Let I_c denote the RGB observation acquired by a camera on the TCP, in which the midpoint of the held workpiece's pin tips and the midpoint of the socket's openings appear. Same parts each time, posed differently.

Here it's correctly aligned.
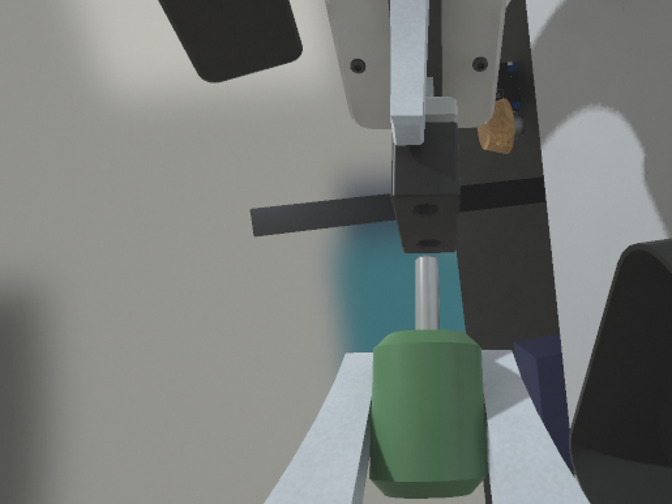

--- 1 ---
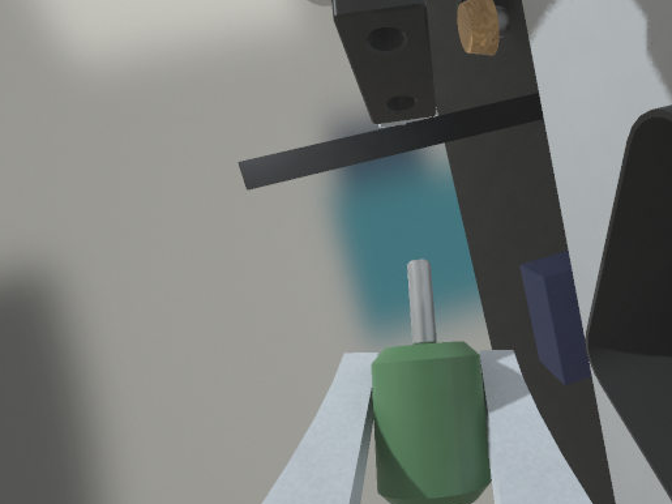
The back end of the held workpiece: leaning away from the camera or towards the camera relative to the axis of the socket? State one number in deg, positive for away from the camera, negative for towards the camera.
0
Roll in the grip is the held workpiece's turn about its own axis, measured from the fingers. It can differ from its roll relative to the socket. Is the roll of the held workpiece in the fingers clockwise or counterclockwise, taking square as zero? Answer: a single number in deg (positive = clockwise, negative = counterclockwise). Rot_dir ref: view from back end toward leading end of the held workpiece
0
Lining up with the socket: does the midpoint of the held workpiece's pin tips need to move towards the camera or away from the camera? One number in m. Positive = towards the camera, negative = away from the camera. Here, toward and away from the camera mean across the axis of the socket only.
0.0248
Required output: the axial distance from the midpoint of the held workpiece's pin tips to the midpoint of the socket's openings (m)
0.0292 m

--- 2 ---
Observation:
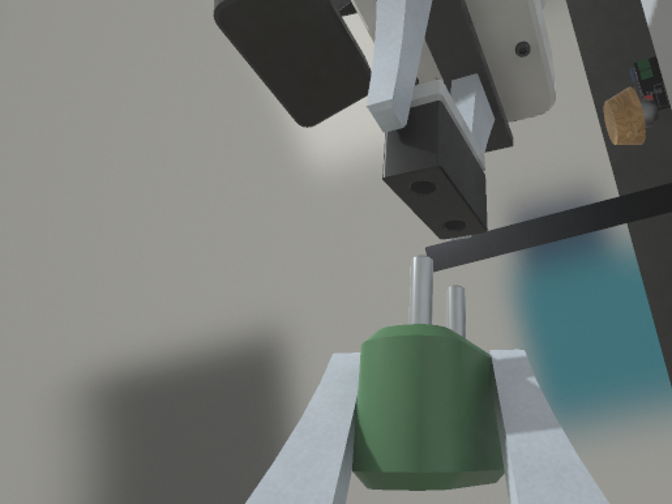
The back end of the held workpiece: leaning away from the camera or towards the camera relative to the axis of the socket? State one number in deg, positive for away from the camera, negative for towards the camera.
0
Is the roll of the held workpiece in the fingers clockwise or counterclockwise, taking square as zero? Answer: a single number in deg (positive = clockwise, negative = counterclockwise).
-22
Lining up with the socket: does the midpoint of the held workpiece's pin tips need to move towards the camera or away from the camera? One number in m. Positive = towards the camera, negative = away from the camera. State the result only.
0.0002
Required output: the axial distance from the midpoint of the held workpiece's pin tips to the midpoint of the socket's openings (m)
0.0156 m

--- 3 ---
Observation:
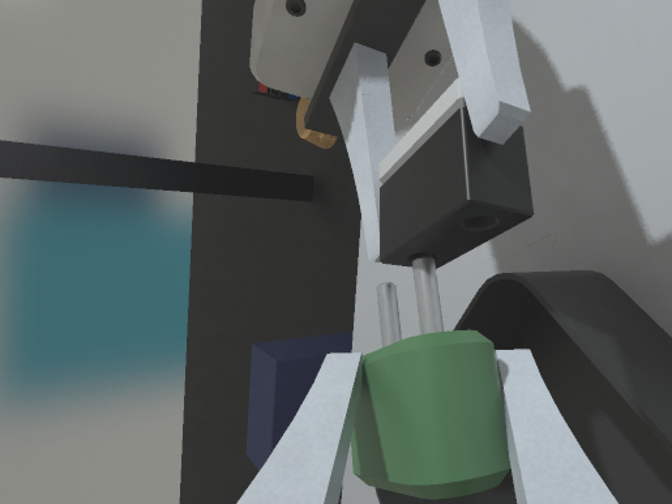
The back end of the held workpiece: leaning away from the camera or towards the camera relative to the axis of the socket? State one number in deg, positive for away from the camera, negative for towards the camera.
2
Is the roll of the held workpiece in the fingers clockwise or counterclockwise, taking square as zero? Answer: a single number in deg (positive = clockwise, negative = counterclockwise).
28
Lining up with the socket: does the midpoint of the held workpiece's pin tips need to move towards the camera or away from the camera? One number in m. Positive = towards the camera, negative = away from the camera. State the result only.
0.0162
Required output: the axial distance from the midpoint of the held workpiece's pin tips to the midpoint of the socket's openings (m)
0.0004 m

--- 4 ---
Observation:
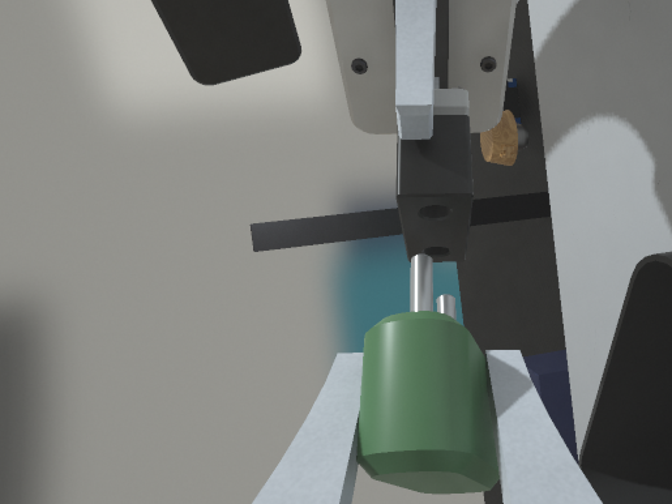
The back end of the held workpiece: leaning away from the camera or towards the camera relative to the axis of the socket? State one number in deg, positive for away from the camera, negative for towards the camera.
-10
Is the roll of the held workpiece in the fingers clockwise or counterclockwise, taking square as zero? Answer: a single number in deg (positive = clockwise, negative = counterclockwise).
-15
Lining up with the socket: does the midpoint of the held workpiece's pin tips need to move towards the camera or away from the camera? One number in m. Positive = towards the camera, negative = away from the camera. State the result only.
0.0127
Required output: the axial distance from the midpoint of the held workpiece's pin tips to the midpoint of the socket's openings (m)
0.0051 m

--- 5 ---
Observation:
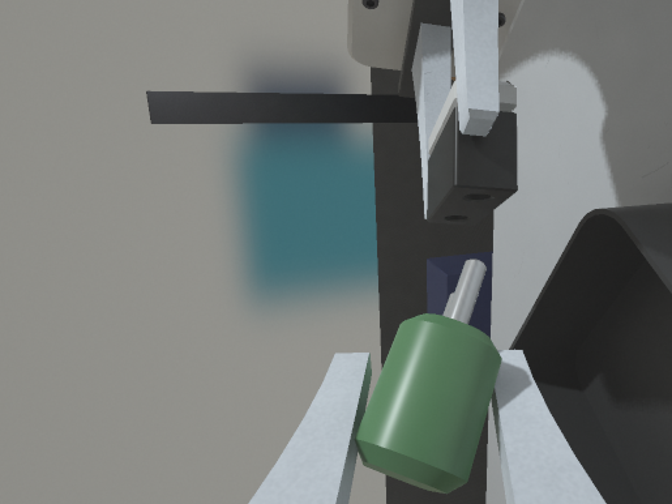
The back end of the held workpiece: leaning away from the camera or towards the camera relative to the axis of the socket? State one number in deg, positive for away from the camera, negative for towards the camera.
-19
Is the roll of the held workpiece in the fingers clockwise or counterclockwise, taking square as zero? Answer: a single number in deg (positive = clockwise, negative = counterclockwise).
9
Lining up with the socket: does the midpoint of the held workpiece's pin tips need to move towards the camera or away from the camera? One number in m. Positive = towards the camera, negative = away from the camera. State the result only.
-0.0019
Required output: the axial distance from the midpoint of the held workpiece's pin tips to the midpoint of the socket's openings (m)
0.0164 m

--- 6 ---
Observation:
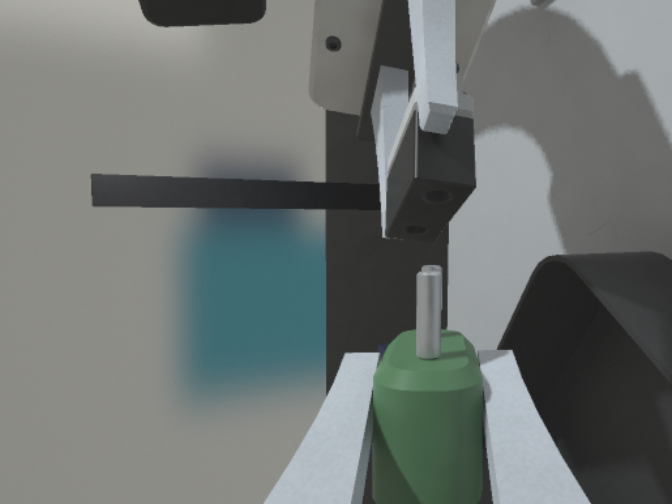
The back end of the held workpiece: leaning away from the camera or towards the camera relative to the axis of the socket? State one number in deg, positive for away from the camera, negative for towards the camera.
22
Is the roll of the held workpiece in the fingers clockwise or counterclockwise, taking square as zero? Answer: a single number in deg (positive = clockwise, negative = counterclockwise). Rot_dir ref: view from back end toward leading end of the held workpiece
0
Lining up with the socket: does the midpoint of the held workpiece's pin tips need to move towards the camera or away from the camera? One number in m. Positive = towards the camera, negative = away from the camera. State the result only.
-0.0094
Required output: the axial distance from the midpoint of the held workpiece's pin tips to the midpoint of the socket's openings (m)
0.0157 m

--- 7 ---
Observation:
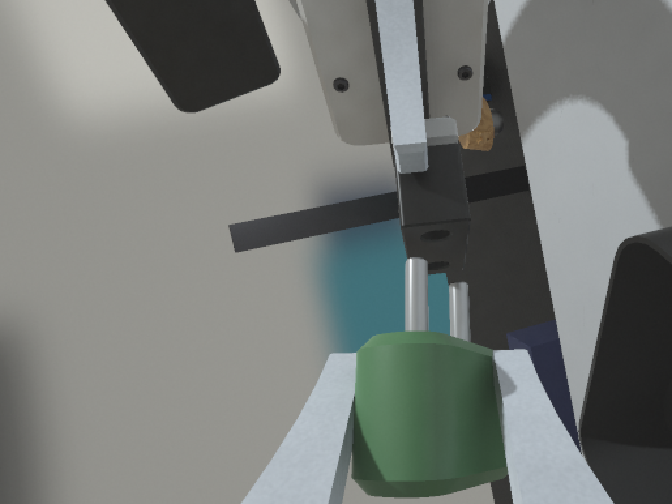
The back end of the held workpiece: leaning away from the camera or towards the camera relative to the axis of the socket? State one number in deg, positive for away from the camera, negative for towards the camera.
-1
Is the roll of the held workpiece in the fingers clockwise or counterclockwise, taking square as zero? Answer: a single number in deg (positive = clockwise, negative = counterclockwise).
-27
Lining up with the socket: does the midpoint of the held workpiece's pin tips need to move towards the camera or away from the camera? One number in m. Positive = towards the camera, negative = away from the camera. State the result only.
0.0002
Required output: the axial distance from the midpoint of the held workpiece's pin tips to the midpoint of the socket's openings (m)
0.0044 m
